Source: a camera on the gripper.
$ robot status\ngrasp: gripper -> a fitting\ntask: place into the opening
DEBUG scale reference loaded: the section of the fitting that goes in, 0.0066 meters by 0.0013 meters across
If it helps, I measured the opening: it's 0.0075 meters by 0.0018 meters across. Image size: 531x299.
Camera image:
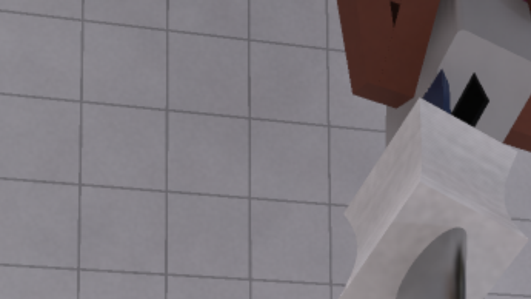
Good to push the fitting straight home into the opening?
Not yet. Twist the fitting 5 degrees anticlockwise, as seen from its back end. Move the fitting 2.8 mm to the right and 2.1 mm away from the viewer. Then push it straight in.
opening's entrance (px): (462, 121)
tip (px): (427, 102)
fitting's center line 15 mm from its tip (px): (429, 189)
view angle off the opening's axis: 25 degrees
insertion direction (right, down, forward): [0.01, -0.59, 0.81]
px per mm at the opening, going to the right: 11.7
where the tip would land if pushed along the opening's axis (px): (427, 101)
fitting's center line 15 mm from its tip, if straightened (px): (431, 185)
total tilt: 2 degrees
